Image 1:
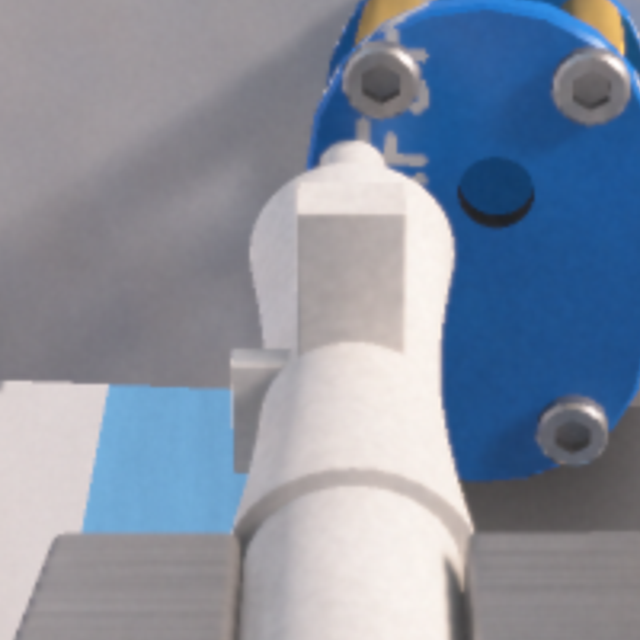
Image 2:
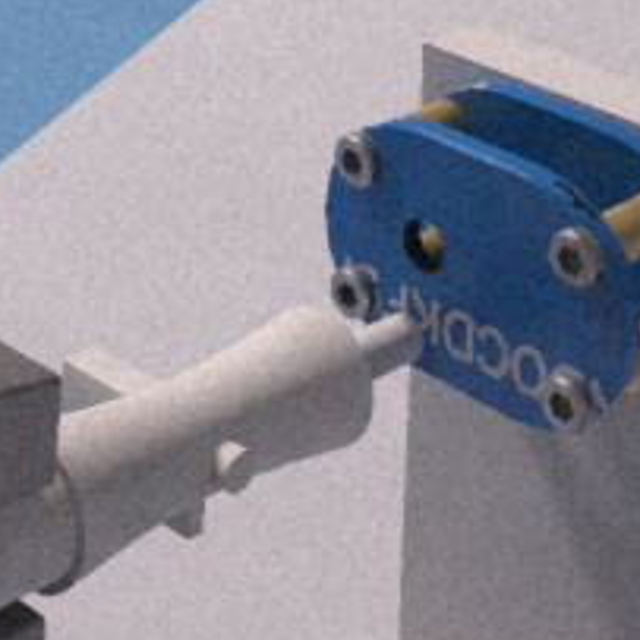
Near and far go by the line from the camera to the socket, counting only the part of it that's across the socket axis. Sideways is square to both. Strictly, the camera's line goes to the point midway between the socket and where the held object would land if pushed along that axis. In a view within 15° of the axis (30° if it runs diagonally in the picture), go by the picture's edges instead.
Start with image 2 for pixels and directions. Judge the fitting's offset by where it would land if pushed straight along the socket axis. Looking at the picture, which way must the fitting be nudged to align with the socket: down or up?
Up
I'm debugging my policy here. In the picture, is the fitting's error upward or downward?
Downward
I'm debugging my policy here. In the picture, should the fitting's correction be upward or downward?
Upward
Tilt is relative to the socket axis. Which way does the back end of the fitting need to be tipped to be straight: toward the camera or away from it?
The back end needs to be tipped away from the camera.
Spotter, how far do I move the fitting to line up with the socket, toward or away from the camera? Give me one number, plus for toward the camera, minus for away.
+8 mm
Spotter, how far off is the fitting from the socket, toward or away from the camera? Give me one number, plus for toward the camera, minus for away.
-8 mm
